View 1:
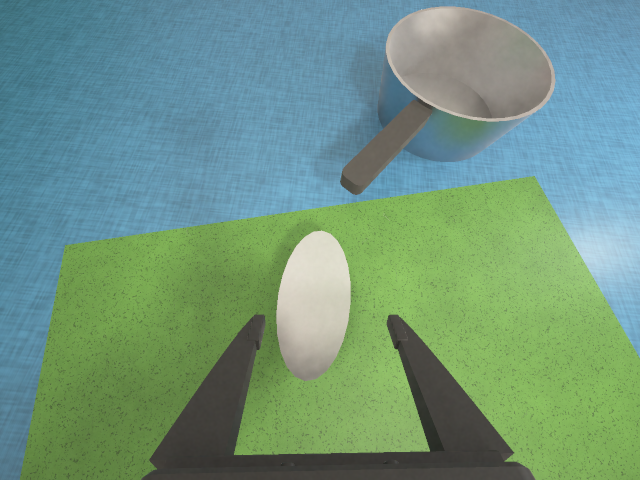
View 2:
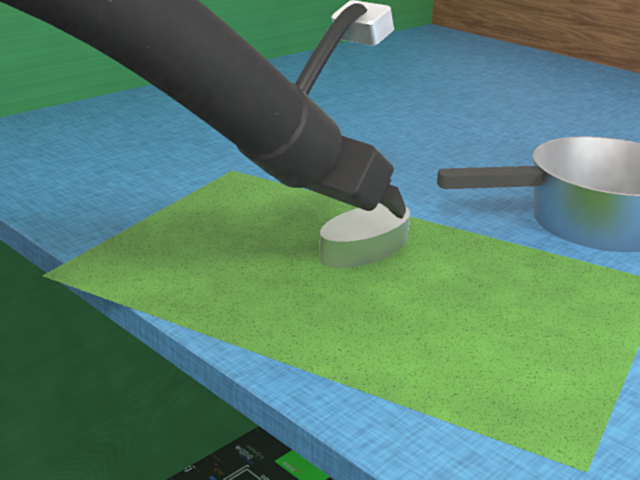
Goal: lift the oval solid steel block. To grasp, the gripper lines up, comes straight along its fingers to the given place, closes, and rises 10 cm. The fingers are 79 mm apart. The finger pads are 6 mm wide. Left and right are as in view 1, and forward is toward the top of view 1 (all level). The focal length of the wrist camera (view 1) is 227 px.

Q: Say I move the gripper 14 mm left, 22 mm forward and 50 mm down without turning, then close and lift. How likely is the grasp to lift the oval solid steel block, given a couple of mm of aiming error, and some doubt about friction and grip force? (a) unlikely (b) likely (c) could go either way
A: b

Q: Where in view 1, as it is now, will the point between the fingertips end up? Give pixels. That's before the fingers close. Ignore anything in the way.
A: (307, 292)
